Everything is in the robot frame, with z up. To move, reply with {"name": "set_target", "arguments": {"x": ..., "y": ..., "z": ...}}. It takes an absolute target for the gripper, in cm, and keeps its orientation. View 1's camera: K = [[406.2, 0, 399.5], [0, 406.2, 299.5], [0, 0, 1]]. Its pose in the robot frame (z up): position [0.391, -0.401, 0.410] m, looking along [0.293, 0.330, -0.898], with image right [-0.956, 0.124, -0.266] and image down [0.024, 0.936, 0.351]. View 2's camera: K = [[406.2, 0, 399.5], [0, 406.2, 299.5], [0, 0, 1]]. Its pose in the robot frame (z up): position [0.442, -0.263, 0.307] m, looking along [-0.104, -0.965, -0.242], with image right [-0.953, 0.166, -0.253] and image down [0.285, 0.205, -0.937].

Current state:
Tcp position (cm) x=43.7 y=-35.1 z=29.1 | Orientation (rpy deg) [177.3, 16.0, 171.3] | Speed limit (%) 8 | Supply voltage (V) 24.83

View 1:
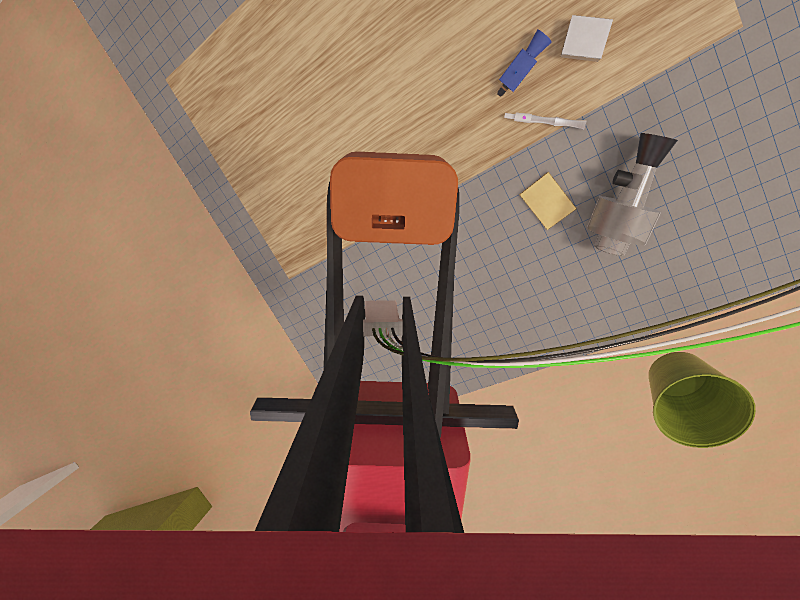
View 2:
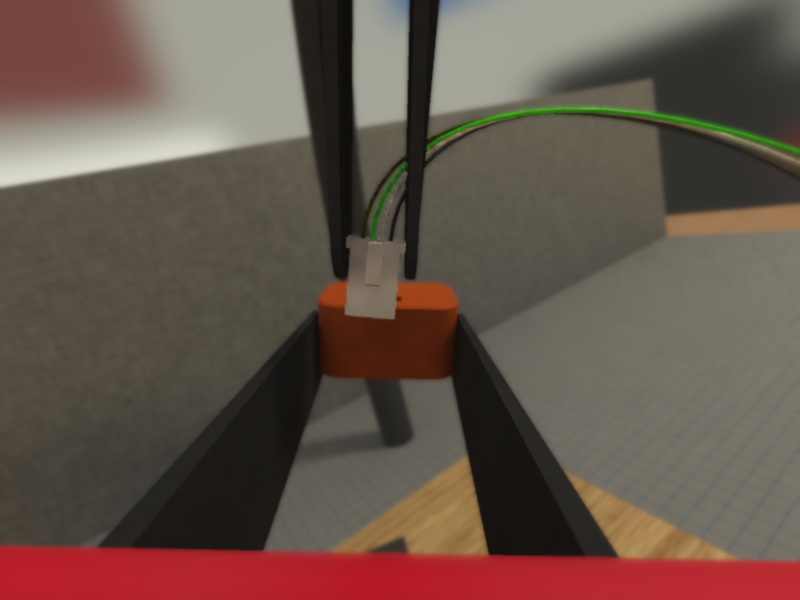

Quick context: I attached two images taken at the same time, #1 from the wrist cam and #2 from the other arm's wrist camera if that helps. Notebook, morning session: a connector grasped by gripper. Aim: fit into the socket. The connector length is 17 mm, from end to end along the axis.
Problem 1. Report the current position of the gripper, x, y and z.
x=43.7 y=-35.1 z=29.1
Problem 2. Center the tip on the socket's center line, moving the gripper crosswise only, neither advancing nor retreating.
{"name": "set_target", "arguments": {"x": 43.0, "y": -37.9, "z": 29.2}}
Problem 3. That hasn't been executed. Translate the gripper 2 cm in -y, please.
{"name": "set_target", "arguments": {"x": 43.7, "y": -37.1, "z": 29.1}}
